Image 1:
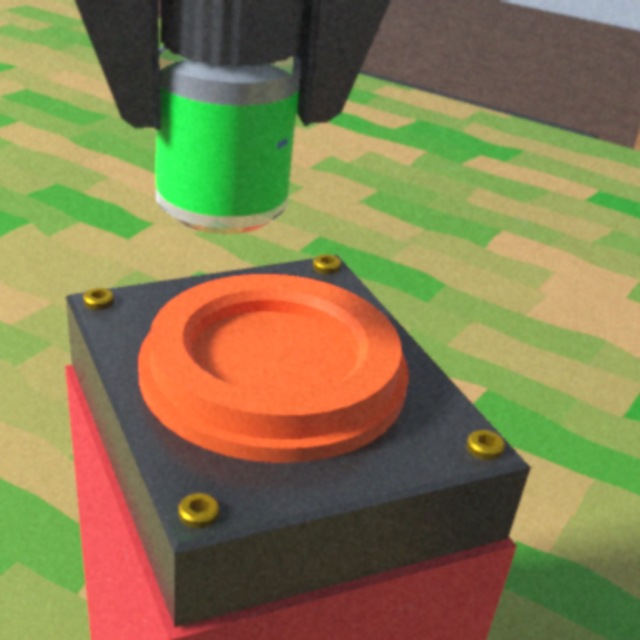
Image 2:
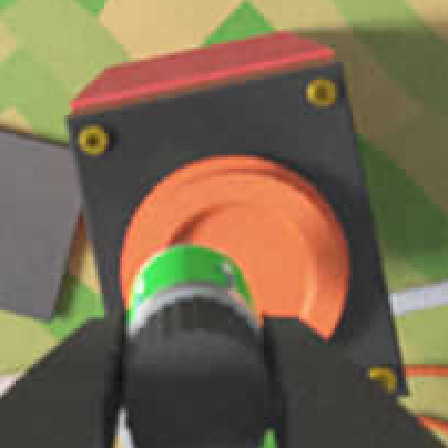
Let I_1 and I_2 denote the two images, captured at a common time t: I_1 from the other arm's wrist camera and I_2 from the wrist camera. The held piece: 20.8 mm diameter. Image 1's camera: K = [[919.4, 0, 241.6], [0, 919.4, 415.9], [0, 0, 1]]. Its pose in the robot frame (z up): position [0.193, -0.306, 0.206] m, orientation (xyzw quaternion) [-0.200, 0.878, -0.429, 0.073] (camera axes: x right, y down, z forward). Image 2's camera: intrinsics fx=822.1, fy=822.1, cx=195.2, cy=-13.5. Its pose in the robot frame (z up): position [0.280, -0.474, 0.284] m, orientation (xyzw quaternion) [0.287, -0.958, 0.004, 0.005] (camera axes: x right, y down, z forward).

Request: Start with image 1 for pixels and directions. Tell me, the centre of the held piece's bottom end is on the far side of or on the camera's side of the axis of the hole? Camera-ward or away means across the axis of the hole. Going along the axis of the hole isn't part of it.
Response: far side
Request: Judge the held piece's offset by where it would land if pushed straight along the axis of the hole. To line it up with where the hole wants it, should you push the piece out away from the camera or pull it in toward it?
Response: Pull in
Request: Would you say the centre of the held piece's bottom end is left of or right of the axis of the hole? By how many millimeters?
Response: left, 10.1 mm
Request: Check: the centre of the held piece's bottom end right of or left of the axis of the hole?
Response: left
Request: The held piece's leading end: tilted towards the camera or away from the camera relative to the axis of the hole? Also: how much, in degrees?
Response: 0°
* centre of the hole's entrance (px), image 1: [275, 337]
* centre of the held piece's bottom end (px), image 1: [221, 209]
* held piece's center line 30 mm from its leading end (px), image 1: [231, 11]
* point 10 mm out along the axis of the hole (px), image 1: [279, 286]
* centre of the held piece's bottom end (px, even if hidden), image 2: [191, 298]
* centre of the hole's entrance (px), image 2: [237, 280]
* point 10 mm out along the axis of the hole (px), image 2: [240, 299]
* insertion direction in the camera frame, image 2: [-0.01, 0.01, 1.00]
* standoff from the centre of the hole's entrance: 21.9 mm
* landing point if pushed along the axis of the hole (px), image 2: [190, 257]
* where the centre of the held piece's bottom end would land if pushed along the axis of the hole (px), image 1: [217, 325]
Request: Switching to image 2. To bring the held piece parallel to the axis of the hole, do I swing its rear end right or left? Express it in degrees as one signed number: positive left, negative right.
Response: 1
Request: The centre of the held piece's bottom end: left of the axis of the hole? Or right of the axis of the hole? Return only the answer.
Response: left
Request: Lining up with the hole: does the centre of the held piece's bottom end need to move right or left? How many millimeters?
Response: right, 8.9 mm
